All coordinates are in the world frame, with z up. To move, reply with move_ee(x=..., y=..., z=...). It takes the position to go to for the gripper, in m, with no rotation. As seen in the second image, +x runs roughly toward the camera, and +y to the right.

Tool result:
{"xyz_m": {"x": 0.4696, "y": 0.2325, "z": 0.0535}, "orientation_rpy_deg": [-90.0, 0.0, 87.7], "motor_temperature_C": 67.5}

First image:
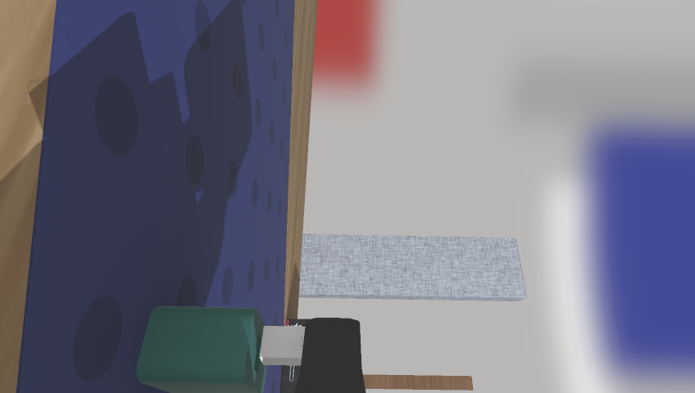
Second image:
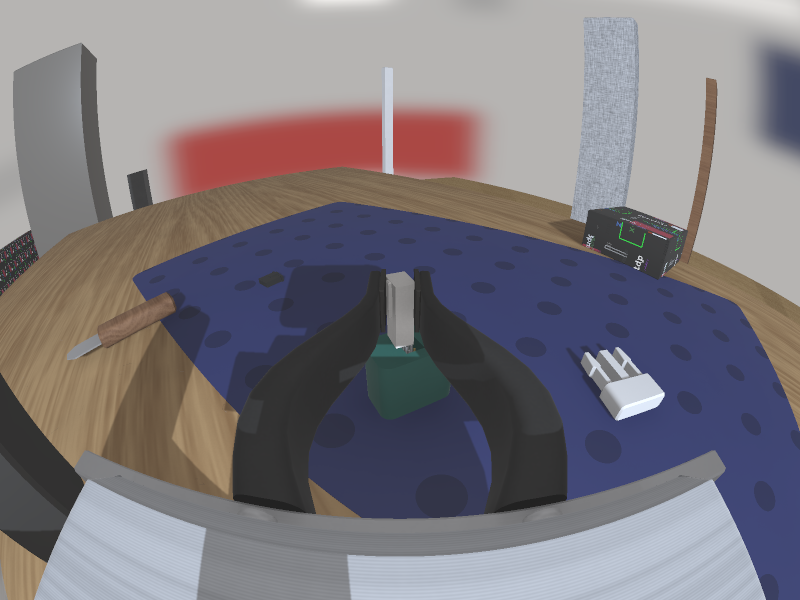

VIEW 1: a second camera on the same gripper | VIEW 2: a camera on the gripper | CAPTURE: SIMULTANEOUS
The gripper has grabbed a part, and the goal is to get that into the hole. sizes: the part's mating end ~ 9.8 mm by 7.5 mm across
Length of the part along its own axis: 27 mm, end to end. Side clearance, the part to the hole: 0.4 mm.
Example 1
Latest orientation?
[-90.0, 0.0, 87.7]

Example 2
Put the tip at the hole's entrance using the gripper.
move_ee(x=0.4700, y=0.2361, z=0.0519)

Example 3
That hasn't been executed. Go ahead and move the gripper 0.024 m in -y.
move_ee(x=0.4696, y=0.2085, z=0.0535)
